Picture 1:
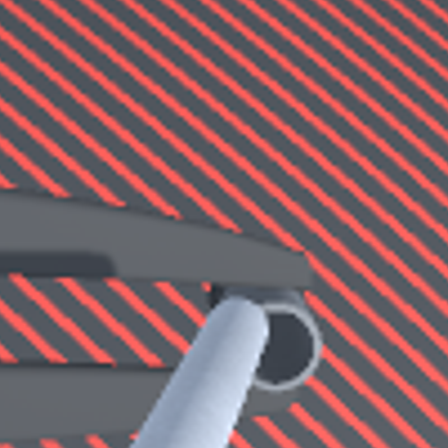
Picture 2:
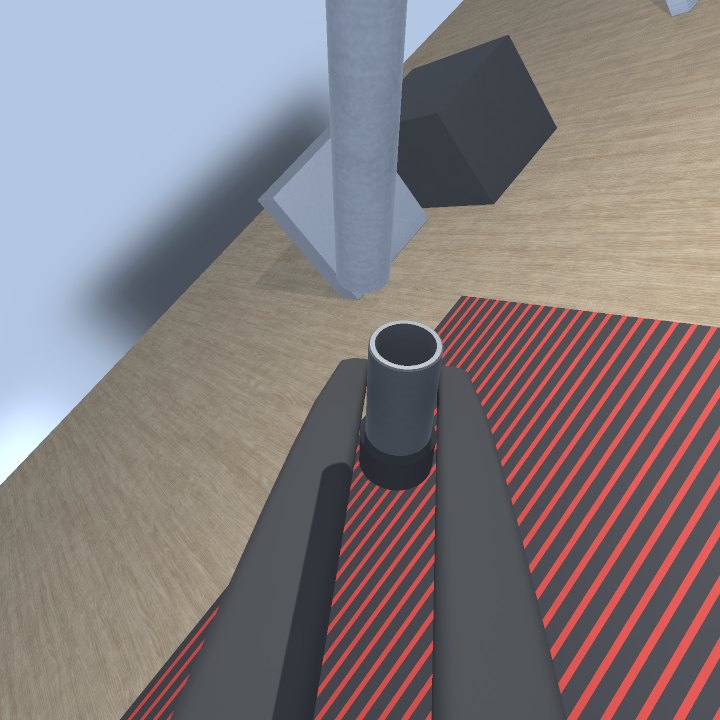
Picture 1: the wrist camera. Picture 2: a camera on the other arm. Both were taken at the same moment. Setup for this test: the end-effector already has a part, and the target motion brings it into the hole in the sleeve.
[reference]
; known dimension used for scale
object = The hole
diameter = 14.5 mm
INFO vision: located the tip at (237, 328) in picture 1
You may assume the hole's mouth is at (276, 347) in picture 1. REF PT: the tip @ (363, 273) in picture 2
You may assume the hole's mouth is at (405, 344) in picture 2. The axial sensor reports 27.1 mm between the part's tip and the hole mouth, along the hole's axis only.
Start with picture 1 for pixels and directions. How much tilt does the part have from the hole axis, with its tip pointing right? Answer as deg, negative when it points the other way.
10.7
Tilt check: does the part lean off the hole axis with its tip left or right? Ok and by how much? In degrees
Right, 10.7°
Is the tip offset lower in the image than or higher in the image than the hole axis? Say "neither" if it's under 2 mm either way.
Higher
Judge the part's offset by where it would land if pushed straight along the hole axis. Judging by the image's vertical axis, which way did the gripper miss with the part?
Up
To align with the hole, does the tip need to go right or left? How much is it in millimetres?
Right, 10.1 mm
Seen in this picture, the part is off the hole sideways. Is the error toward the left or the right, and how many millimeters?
Toward the left, 10.1 mm
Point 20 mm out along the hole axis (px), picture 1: (288, 376)
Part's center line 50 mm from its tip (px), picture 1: (196, 414)
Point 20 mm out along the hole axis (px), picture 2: (412, 274)
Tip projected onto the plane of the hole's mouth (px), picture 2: (360, 372)
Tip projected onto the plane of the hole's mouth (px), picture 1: (225, 294)
